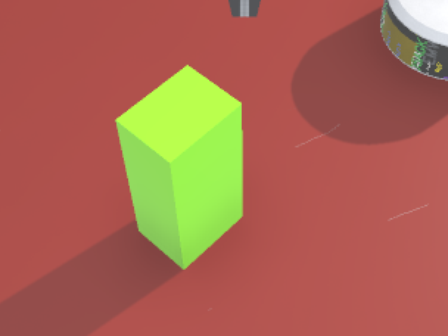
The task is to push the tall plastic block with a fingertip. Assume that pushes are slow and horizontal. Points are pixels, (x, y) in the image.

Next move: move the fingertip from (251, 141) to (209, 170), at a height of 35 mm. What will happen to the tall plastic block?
It slides along with almost no turn.
